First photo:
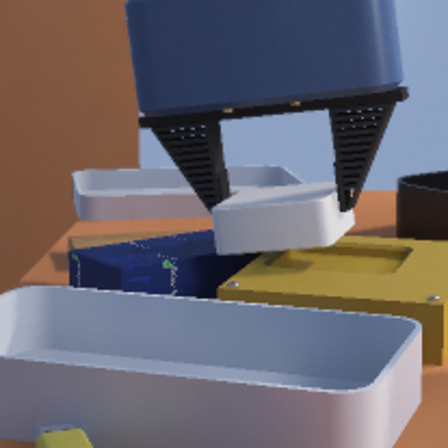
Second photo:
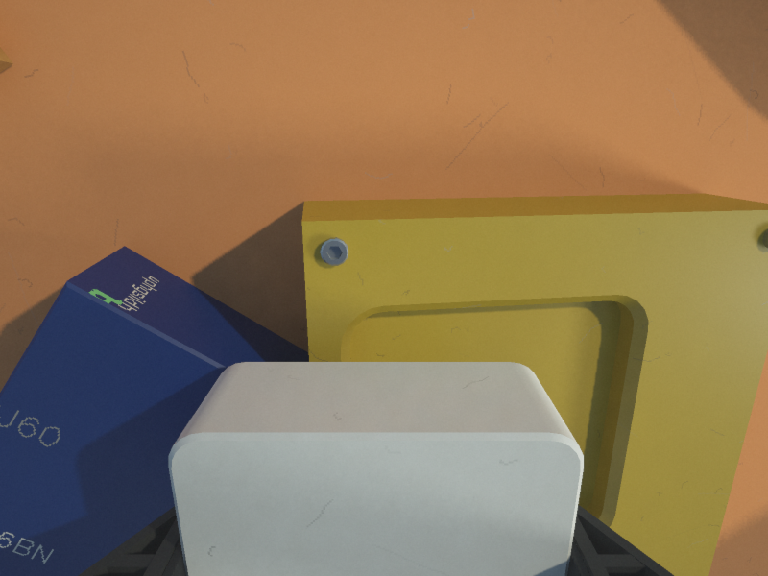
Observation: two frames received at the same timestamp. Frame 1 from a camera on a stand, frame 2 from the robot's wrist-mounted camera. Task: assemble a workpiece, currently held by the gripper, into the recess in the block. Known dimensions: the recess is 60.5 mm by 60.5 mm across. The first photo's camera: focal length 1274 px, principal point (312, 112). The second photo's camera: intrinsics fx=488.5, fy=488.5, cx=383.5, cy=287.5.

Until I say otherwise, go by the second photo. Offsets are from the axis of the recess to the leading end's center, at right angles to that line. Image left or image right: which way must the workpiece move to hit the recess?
Image right
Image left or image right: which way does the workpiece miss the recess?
Image left
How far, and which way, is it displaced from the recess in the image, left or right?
26.0 mm left
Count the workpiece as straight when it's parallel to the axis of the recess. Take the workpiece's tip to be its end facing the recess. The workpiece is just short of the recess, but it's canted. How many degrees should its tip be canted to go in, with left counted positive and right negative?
+8°
